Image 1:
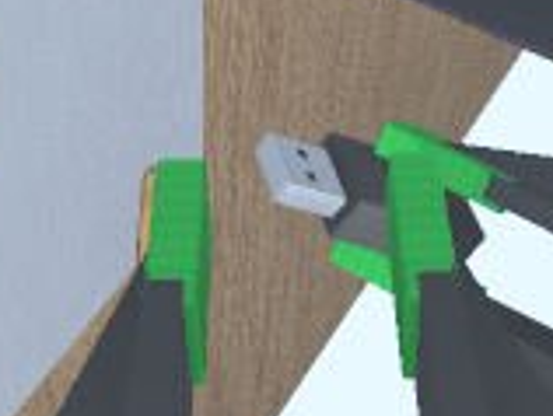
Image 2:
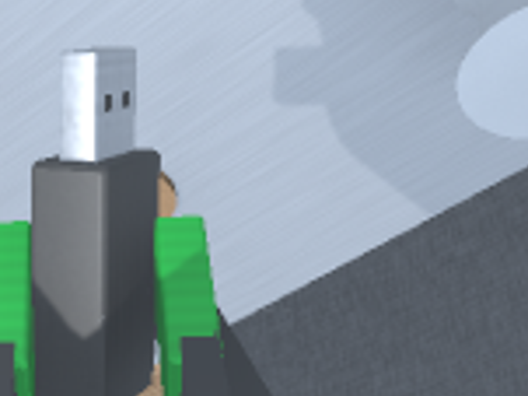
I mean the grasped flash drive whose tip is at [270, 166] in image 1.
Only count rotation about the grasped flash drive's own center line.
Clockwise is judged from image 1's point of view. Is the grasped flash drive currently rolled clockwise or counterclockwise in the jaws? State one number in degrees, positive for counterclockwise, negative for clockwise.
-24
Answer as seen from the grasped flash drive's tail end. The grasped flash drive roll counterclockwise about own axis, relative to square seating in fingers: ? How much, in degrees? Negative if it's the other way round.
24
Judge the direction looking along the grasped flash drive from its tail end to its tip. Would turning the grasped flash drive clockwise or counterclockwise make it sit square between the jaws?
clockwise
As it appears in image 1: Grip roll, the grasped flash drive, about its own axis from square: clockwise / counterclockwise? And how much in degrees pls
clockwise, 24°
